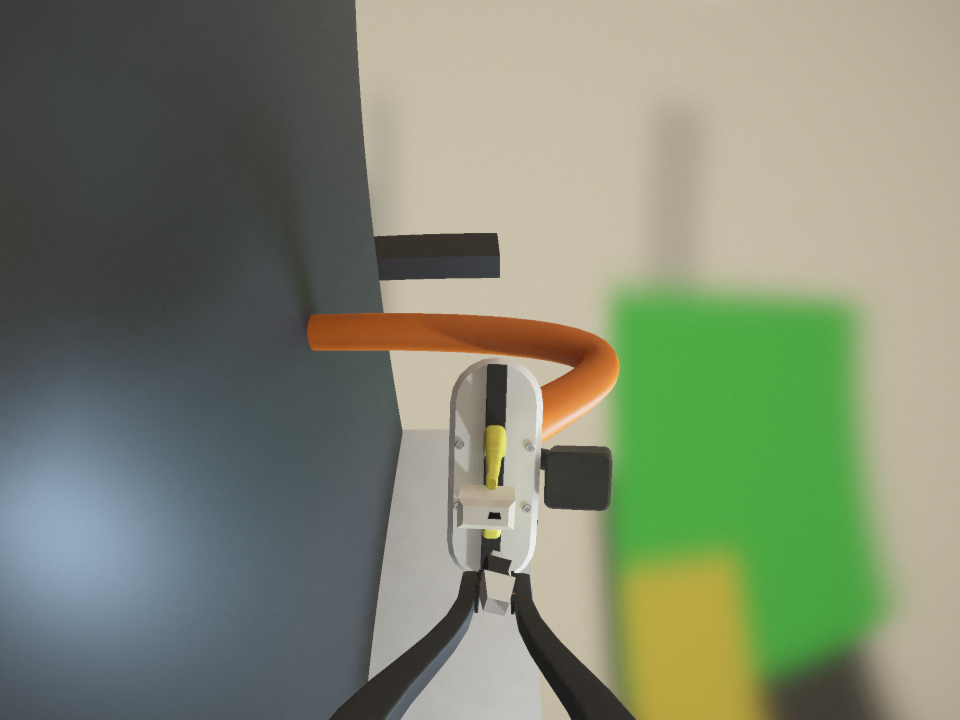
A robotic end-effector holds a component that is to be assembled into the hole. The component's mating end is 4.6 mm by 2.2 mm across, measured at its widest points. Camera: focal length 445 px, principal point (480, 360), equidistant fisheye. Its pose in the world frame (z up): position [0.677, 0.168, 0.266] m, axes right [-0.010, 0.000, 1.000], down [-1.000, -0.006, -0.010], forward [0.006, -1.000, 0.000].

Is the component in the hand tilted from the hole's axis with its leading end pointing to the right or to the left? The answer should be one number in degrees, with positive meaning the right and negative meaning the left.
-1
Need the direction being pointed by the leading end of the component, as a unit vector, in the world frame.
[-0.06, -1.00, 0.04]
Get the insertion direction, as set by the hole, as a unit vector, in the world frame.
[-0.02, -1.00, 0.05]
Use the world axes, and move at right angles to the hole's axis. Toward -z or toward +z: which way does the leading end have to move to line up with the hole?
-z
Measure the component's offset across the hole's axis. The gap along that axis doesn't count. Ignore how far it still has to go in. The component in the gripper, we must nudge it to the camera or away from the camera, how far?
To the camera, 5 mm.
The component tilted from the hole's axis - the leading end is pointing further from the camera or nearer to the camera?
Further
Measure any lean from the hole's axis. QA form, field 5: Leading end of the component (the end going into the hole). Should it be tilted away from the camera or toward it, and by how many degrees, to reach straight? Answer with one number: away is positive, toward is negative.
-2°
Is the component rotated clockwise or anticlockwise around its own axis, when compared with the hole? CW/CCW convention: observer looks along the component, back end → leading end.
Clockwise
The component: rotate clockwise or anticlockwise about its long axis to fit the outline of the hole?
Anticlockwise
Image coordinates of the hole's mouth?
(494, 515)
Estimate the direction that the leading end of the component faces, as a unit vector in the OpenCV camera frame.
[0.04, 0.06, 1.00]
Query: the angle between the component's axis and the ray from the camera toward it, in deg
21 deg
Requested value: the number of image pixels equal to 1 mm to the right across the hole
2.6
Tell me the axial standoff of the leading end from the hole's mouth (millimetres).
26 mm
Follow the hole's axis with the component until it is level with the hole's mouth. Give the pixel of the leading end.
(498, 528)
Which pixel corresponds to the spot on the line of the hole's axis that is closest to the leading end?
(492, 539)
